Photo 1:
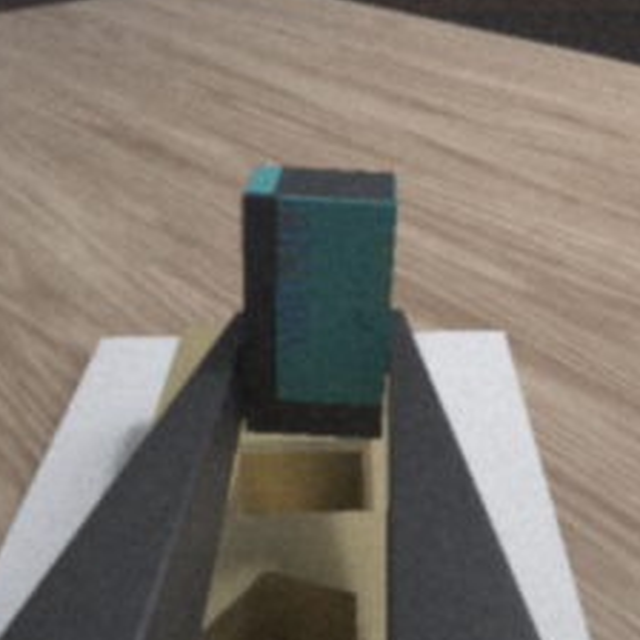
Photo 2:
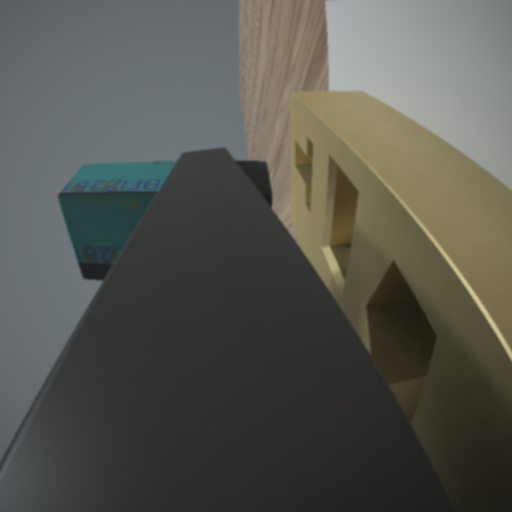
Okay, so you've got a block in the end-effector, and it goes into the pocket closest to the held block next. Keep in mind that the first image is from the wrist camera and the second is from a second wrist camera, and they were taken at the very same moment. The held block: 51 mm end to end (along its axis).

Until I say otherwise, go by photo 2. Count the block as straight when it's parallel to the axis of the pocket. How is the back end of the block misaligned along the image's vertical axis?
Tilted up
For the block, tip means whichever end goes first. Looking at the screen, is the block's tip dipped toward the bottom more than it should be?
Yes
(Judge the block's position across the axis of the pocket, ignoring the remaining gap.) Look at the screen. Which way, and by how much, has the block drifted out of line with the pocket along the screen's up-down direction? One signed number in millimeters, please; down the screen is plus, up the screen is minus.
-1.7 mm
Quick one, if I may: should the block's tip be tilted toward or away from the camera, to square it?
Away
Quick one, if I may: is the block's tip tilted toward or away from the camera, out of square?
Toward
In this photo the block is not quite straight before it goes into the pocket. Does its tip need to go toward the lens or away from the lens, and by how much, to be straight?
Away from the lens, 2°
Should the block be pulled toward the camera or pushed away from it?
pushed
